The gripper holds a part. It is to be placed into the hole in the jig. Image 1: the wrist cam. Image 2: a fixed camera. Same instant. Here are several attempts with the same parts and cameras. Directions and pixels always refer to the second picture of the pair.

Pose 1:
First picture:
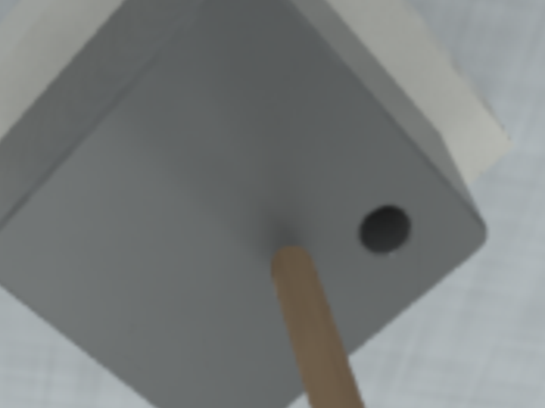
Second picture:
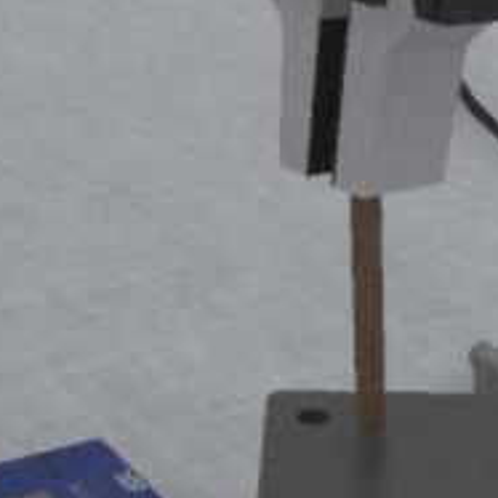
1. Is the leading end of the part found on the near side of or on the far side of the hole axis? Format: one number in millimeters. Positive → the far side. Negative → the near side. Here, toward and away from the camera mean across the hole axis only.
-6.3

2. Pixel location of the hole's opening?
(314, 415)

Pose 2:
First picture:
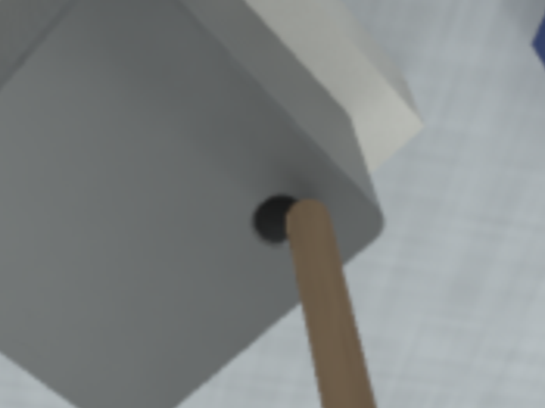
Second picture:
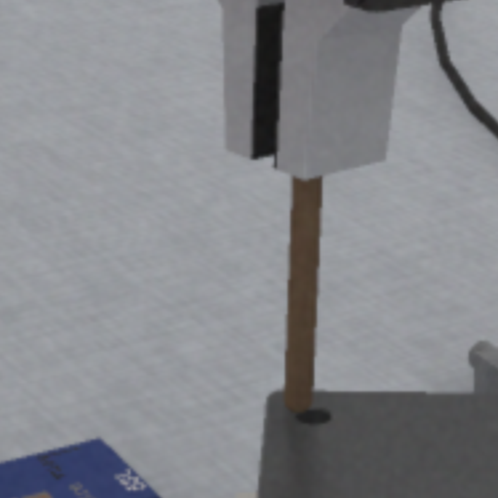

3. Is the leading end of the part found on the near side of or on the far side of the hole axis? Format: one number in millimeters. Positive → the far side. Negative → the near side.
1.3

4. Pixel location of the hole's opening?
(314, 415)
